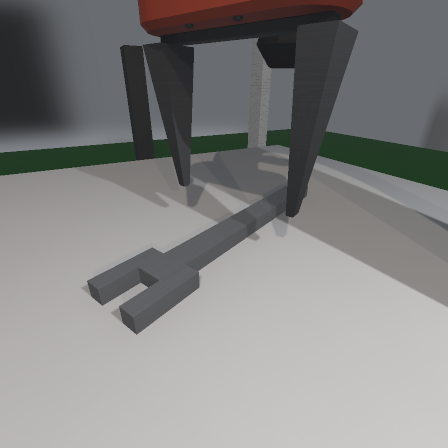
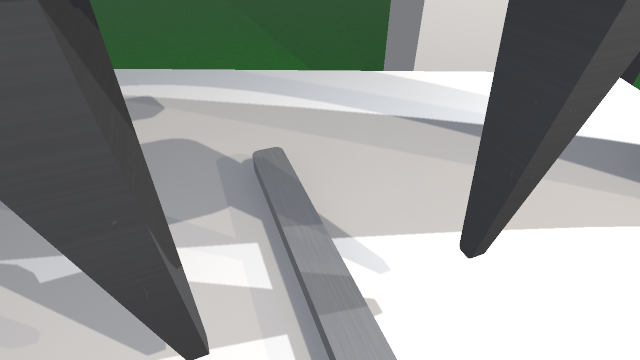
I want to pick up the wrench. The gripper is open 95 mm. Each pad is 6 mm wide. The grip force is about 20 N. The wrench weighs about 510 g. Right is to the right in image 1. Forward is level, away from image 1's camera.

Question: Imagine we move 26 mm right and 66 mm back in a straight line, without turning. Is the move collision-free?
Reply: Yes.
